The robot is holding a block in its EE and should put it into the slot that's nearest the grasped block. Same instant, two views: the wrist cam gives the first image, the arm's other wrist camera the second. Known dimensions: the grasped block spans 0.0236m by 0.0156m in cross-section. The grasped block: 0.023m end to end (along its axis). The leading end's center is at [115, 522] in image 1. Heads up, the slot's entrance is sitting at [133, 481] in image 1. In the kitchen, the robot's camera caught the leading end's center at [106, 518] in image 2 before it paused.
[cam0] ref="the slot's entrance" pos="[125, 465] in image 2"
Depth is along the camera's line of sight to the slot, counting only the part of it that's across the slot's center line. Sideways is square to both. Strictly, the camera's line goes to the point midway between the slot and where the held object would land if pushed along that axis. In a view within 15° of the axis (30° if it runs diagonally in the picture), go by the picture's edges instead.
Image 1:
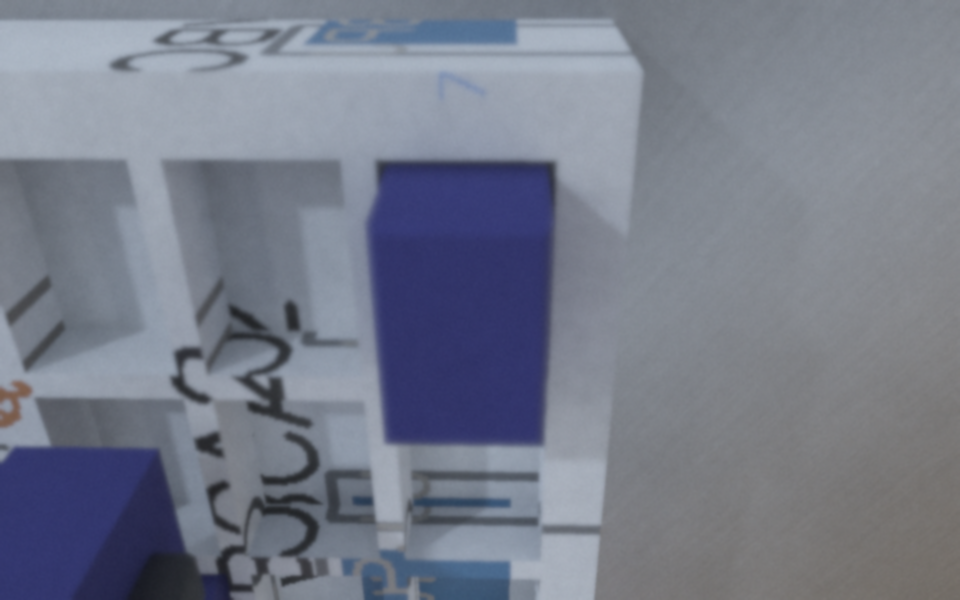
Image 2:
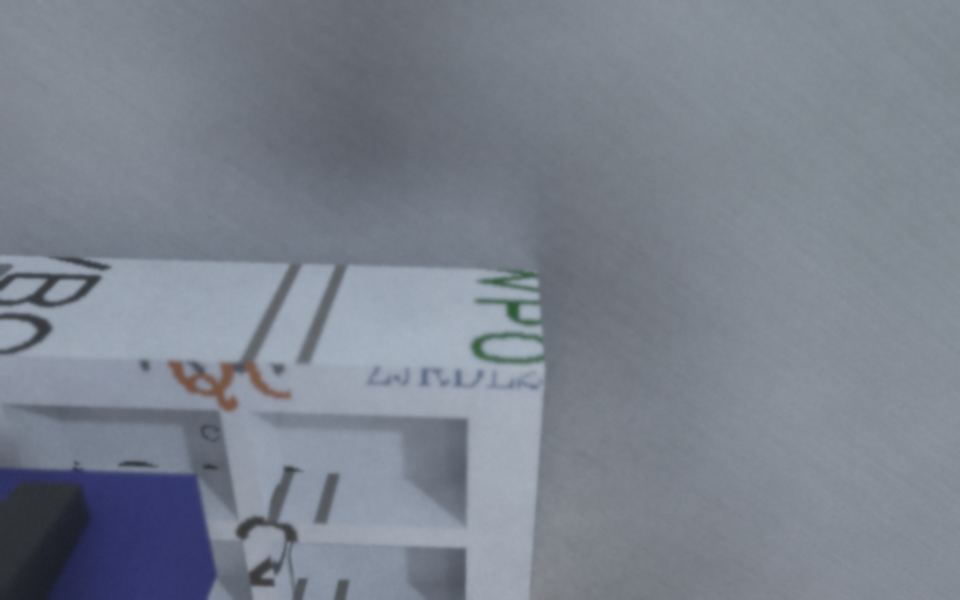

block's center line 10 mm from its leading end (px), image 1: [73, 594]
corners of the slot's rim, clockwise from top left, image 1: [33, 397], [183, 398], [221, 556], [89, 554]
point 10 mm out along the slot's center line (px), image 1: [96, 543]
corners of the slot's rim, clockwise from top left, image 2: [1, 403], [219, 410], [239, 521], [39, 515]
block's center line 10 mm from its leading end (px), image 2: [64, 589]
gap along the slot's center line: 7.6 mm
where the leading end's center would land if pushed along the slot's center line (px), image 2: [133, 473]
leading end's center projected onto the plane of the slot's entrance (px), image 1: [142, 476]

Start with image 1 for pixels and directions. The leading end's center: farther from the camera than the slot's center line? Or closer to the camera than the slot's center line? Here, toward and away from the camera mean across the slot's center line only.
closer

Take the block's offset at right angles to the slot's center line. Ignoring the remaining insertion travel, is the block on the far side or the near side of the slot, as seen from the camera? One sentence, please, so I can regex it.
It is on the near side.

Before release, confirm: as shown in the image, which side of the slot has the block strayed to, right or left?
Right

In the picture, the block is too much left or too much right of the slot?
Too much right

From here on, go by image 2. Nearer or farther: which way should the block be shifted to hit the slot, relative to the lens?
Nearer

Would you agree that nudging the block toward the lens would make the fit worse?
No
